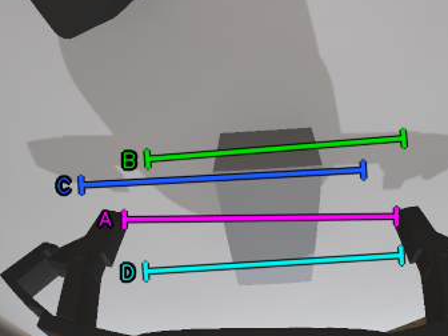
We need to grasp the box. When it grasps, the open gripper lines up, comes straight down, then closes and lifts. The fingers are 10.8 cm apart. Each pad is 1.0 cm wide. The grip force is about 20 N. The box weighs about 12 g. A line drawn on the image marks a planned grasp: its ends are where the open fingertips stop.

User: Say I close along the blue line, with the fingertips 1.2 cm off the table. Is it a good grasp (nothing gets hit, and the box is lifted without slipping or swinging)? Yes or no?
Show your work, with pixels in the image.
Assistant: Open fingertips: (81, 185) and (363, 170)
Way in: clear.
The fingers overlap it by 1.0 cm from their tips.
Width at the pads: 3.5 cm
Once gripped, the pads press on it about 15° from head-on.
Weight: about 12 g
Center of mass: (271, 218), 2.1 cm horizontally from the middle of where it's gripped
The pads can hold that.
Answer: Yes
